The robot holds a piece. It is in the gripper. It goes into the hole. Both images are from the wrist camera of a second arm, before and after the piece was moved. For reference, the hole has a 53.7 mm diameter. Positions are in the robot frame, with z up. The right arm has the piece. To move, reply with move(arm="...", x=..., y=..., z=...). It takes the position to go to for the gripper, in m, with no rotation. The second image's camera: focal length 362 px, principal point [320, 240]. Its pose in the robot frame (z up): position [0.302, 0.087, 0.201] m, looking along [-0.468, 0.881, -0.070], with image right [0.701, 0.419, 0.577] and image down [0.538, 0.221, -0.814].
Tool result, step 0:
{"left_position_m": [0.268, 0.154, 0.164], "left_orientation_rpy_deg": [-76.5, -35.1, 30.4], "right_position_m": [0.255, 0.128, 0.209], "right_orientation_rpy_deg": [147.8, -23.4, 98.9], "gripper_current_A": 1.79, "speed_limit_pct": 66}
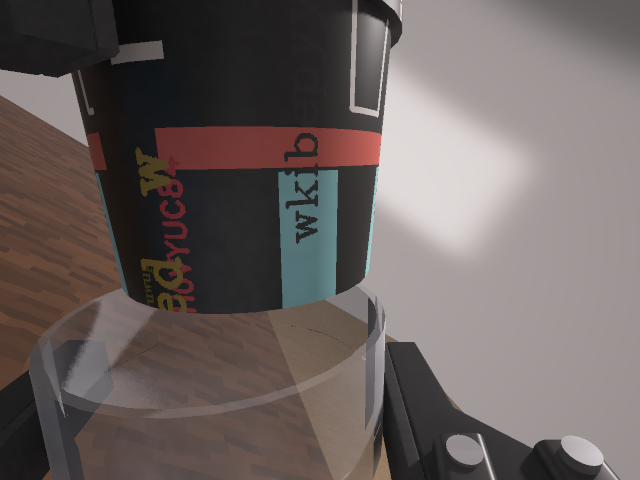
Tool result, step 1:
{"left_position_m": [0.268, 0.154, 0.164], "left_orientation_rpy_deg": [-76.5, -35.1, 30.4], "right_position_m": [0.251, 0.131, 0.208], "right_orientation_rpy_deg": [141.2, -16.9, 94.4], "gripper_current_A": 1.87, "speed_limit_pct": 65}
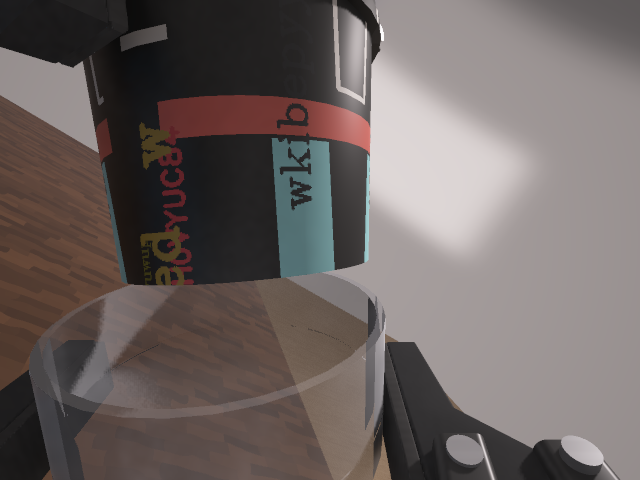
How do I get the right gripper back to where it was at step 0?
move(arm="right", x=0.255, y=0.128, z=0.209)
